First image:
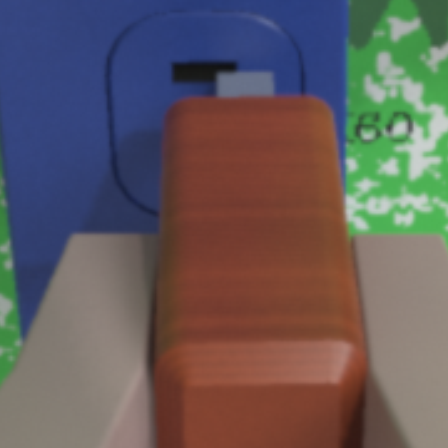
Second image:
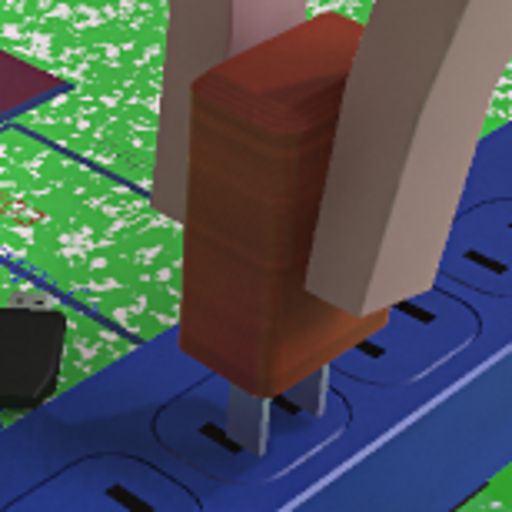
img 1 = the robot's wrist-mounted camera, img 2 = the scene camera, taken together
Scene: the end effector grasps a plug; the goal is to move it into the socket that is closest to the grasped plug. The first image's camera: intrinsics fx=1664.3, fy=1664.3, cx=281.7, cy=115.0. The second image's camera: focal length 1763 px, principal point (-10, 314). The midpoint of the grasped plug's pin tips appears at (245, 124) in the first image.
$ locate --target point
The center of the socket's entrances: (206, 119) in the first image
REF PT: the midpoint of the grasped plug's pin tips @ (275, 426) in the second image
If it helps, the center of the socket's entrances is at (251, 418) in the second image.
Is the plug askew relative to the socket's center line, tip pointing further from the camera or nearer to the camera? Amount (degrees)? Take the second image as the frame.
0.6° further
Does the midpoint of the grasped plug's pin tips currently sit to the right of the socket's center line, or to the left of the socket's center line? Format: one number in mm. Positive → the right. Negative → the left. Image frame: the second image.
3.5
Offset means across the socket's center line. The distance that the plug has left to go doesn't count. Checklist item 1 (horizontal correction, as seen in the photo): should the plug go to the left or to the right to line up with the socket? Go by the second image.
Left
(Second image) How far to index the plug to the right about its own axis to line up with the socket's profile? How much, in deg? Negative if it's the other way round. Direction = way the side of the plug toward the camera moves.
0.9
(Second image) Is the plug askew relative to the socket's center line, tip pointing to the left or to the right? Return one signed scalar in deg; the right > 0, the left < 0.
-0.8
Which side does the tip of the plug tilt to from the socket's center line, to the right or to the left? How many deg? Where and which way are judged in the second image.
0.8° left
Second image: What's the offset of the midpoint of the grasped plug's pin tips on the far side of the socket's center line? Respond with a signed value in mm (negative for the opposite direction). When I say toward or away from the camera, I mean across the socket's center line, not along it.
-2.9
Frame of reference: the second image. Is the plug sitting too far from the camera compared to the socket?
No
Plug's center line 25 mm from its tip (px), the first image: (250, 248)
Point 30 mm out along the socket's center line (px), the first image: (202, 270)
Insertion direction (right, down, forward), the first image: [-0.03, -0.51, 0.86]
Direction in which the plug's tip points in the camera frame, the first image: [-0.04, -0.51, 0.86]
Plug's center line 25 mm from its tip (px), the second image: (288, 286)
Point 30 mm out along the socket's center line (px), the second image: (262, 249)
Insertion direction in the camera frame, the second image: [0.04, 0.81, 0.59]
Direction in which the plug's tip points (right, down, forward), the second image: [0.03, 0.80, 0.60]
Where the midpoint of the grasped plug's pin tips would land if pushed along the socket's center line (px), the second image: (274, 432)
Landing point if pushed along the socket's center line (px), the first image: (244, 119)
